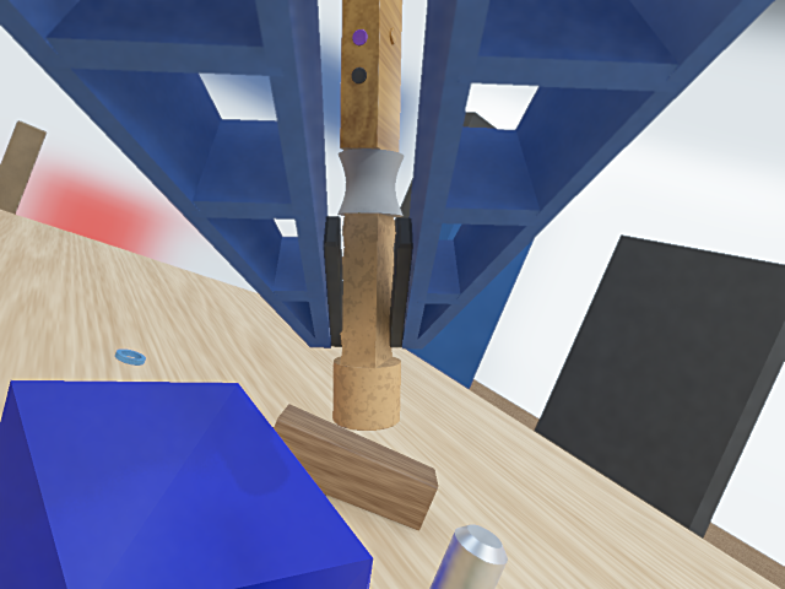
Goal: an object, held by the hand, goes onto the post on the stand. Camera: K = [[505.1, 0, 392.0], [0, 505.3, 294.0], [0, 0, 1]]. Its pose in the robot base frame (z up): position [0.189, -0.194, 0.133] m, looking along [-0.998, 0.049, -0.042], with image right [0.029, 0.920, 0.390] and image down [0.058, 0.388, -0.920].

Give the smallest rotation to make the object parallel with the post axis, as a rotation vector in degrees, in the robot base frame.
[-22, -1, 0]

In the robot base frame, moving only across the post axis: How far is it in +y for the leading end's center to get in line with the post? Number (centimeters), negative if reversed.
2.03

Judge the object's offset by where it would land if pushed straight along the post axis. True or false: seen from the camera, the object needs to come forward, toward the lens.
True

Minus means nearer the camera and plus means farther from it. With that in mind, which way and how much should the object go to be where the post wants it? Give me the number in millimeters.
-17.2 mm

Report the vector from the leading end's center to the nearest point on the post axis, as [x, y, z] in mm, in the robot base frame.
[22.4, 20.3, 0.0]

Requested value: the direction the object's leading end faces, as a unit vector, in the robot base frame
[-0.02, 0.37, -0.93]

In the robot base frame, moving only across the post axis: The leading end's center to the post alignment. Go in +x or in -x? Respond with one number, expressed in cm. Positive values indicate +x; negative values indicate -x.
2.24

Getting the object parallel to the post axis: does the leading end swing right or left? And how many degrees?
Left, 20.8°

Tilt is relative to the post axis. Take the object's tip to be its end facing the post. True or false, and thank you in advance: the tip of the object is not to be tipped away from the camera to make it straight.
True

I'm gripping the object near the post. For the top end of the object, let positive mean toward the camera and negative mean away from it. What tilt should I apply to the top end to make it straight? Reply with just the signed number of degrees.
-6.5

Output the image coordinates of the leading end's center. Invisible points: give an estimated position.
[366, 419]

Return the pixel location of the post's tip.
[484, 536]

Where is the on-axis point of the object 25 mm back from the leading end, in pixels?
[368, 286]

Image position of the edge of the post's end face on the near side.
[484, 544]

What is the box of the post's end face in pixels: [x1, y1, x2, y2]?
[467, 524, 502, 548]

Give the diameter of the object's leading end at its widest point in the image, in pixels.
67 px

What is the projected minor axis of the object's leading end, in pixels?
22 px

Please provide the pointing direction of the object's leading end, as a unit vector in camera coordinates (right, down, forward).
[-0.02, 1.00, 0.08]

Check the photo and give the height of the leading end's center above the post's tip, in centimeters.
0.27 cm

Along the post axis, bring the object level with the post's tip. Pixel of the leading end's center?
[360, 432]
